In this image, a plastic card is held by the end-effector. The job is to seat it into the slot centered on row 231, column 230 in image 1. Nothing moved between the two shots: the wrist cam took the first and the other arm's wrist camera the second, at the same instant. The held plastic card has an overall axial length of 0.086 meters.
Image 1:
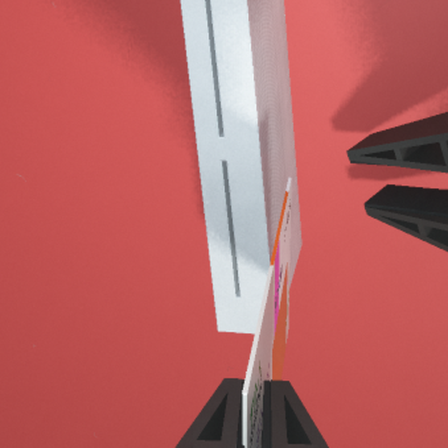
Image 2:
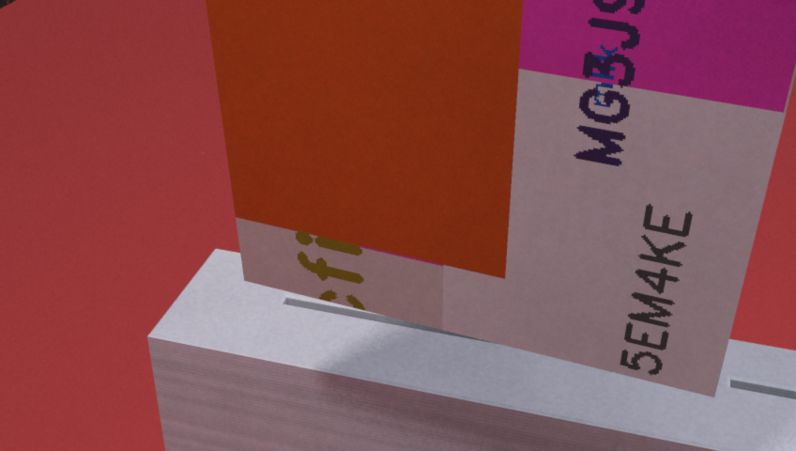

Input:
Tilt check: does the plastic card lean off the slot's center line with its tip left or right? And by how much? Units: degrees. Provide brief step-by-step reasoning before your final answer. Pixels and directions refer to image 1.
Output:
Tip at [288, 254]
50 mm back along its center line: [269, 370]
If it were straight, that would be at [253, 369]
The difference has a component of 15.2 px right
At about 4.2 px/mm, that's 15.2 / 4.2 = 3.6 mm
Its tail end leans asin(3.6 / 50) = 4° that way, so its tip points left
Answer: 4° left
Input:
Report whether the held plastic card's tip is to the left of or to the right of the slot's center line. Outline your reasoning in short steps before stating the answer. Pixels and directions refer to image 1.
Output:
Tip at [288, 254], slot at [230, 231]
Gap along the axis ≈ 20.2 mm
Pushed straight in, it lands at [298, 222]
Its miss has a component of 59.2 px right
Scale that way ≈ 2.82 px/mm
Offset = 59.2 / 2.82 = 21.0 mm
Answer: Right
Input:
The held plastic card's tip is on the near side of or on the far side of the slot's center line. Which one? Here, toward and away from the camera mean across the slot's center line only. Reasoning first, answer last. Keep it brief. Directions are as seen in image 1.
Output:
Image 1: tip at [288, 254], slot at [230, 231]
Image 2: tip at [464, 333], slot at [464, 331]
Let g be the gap along the axis, d the offset away from image 1's camera, and s the offset to the right in image 1
s ≈ 21.0 mm
In image 1 it looks -2.1 mm out along the axis: 0.56 g + 0.83 d - 0.07 s = -2.1
In image 2 it looks -0.1 mm across the axis (right is positive): -0.82 d - 0.57 s = -0.1
Solving: g = 20.3 mm, d = -14.5 mm
Answer: Near side
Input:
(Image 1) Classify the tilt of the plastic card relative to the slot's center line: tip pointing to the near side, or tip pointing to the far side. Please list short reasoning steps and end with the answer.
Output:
Tip at [288, 254]
50 mm back along its center line: [269, 370]
If it were straight, that would be at [253, 369]
The difference has a component of 4.9 px to the near side
At about 3.33 px/mm, that's 4.9 / 3.33 = 1.5 mm
Its tail end leans asin(1.5 / 50) = 2° that way, so its tip points to the far side
Answer: Far side
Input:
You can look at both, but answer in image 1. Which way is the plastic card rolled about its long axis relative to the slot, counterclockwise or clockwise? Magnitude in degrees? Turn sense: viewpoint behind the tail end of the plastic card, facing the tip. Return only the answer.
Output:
5° clockwise
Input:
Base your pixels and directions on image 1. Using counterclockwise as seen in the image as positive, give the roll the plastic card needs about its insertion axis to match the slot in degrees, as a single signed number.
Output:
5
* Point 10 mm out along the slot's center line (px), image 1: [223, 246]
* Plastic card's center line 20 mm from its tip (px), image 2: [469, 184]
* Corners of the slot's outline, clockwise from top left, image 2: [290, 295], [657, 363], [656, 371], [286, 302]
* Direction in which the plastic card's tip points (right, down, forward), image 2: [0.01, 0.80, 0.61]
